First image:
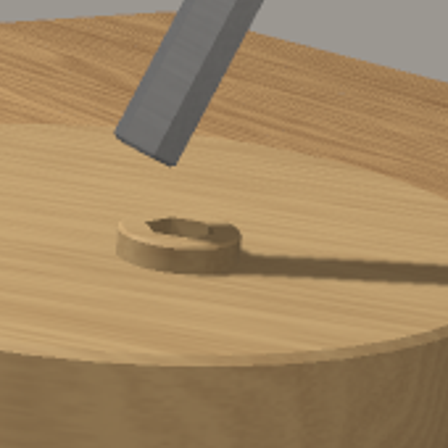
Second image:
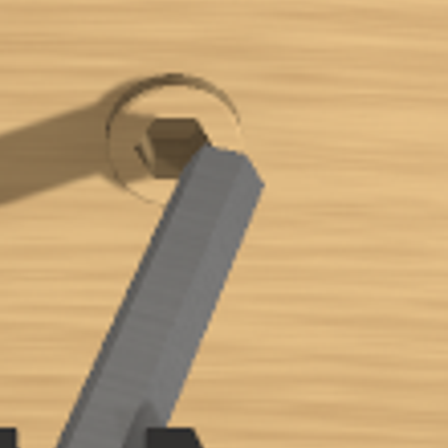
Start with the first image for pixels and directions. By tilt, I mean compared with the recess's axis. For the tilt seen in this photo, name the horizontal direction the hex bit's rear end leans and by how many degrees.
Right, 23°
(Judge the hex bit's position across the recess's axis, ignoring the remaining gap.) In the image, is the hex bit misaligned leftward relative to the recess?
Yes
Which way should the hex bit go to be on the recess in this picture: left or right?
right
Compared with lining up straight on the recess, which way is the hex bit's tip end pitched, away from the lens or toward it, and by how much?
Toward the lens, 12°
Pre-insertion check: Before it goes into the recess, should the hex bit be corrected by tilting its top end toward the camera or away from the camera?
Its top end should be tilted 12° toward the camera.
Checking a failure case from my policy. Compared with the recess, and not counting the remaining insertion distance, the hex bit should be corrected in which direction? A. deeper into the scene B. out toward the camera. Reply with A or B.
A
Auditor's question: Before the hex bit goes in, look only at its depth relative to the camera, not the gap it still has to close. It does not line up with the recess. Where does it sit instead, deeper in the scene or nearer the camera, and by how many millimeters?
Nearer the camera, 0.7 mm
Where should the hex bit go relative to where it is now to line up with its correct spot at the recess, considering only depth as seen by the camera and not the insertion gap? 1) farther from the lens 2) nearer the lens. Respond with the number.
1
